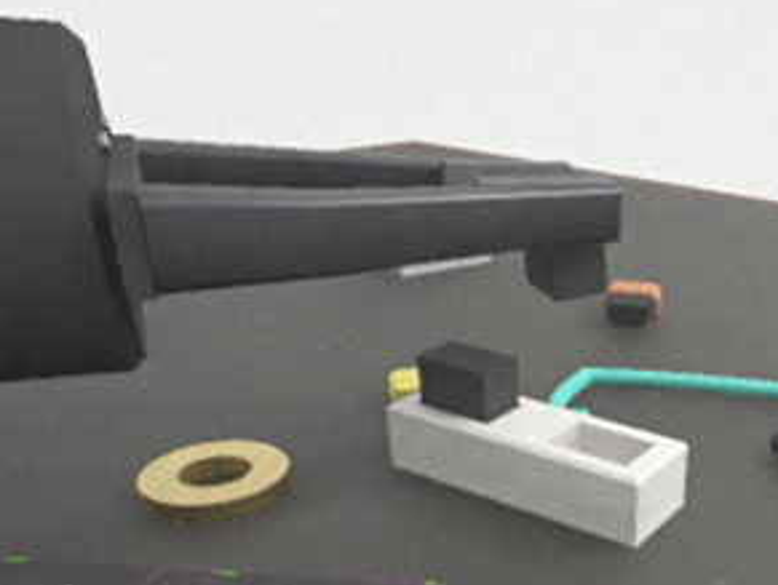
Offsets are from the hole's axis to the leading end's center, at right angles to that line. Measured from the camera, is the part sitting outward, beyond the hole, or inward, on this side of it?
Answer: Outward
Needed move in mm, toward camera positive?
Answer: 37.4 mm
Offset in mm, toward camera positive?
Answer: -37.4 mm
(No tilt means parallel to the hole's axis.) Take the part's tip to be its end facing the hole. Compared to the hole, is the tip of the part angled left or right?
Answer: Right.
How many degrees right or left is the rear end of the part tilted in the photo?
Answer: 6° left.
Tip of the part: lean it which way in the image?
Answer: Left
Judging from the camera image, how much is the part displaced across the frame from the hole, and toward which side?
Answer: 11.5 mm toward the left
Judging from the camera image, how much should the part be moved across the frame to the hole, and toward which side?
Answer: 11.5 mm toward the right
